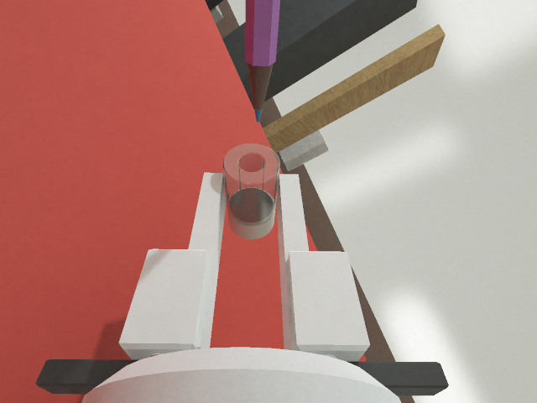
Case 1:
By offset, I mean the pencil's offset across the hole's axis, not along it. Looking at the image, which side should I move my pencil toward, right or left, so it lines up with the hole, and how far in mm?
Left, 2.2 mm

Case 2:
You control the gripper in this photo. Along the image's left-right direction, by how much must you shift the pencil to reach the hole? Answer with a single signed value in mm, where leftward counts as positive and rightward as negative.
+2.2 mm

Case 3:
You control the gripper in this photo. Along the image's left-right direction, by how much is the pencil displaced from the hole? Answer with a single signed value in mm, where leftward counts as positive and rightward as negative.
-2.2 mm

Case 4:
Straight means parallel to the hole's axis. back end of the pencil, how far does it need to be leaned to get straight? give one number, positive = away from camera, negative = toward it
-9°

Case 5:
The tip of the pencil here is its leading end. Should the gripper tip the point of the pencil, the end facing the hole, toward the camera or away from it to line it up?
Away from it

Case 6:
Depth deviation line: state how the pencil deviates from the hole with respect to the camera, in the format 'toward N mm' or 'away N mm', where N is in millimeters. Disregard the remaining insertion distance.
toward 1.3 mm

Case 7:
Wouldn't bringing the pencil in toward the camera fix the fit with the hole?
No

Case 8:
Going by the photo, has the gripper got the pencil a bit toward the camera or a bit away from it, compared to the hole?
A bit toward the camera, 1.3 mm.
